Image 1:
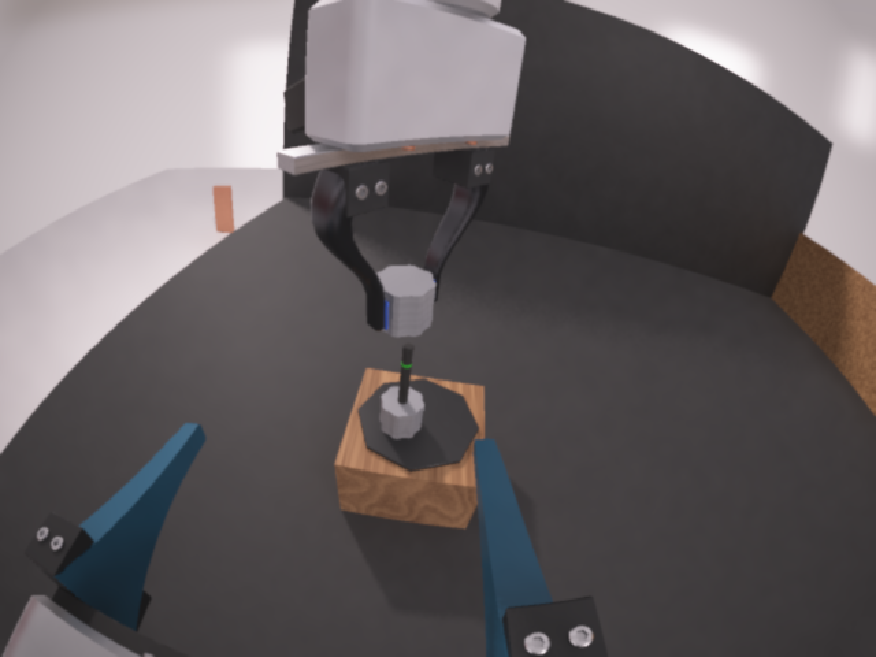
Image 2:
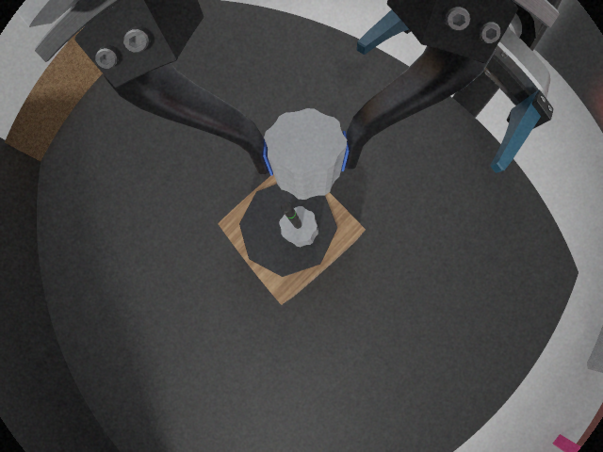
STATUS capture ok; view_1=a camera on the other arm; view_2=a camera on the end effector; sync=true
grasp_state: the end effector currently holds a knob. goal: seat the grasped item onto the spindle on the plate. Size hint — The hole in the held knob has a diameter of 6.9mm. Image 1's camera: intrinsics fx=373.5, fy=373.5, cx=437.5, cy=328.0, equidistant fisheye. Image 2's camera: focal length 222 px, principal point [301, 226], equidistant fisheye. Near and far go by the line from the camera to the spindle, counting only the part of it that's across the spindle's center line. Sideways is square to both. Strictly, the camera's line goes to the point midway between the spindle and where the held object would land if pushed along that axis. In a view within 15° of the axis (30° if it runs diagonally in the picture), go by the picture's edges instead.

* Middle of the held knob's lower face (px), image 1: [402, 319]
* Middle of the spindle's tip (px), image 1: [408, 345]
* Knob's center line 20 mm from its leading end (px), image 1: [404, 286]
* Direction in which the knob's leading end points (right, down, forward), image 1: [-0.11, 0.77, 0.62]
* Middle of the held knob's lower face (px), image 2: [307, 169]
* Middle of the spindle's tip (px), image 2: [286, 206]
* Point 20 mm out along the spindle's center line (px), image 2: [278, 194]
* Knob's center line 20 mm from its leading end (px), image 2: [305, 143]
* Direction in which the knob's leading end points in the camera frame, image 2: [0.05, 0.24, 0.97]
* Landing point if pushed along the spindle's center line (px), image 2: [312, 191]
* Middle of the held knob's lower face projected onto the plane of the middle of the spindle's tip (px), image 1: [398, 362]

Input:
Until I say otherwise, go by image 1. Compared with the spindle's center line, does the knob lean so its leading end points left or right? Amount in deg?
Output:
Right, 2°

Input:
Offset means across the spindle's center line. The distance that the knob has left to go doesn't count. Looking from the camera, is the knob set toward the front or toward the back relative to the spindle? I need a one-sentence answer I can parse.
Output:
It is set toward the front.

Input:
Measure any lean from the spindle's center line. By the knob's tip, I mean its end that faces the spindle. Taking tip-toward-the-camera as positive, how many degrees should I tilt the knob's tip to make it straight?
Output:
4 degrees

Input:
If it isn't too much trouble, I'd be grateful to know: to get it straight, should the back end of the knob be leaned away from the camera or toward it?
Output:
Away
